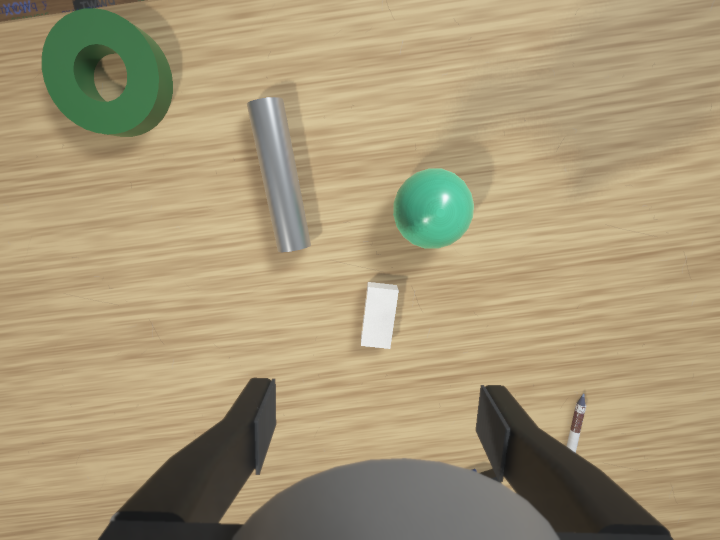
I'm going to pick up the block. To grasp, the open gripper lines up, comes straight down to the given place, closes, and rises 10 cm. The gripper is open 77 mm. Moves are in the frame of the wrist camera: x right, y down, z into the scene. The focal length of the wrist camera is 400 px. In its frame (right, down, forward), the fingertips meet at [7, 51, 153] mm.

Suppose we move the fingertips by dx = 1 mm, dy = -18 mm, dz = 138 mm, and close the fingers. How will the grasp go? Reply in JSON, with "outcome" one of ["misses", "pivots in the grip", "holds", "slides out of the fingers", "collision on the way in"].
{"outcome": "holds"}

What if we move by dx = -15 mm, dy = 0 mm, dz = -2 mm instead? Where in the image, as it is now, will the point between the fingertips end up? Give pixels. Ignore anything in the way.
[338, 406]

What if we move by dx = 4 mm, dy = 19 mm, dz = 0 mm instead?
[387, 455]

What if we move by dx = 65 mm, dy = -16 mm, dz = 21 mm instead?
[524, 352]

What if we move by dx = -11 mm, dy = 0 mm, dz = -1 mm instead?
[348, 406]
